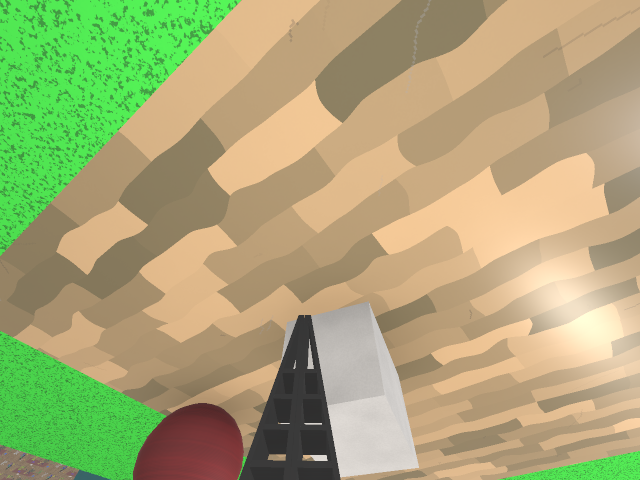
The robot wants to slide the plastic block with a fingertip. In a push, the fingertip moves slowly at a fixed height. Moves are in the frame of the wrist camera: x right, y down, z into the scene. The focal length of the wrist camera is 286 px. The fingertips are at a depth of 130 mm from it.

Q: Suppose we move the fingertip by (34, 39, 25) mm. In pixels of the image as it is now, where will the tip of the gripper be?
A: (370, 383)

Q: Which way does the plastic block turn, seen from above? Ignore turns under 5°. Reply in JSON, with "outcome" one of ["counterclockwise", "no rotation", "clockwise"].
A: {"outcome": "clockwise"}

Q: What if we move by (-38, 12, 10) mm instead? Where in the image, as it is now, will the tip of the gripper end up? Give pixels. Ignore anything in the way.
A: (229, 341)

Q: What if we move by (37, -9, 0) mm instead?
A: (385, 303)

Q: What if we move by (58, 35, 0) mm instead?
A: (434, 401)

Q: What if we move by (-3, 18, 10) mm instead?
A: (299, 353)
